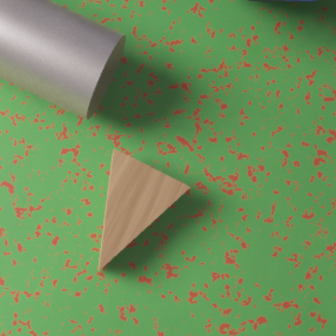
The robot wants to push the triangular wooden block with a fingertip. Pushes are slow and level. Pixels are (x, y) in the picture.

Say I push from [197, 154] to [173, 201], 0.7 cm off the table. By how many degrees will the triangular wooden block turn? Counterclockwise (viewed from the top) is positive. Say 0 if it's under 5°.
-30
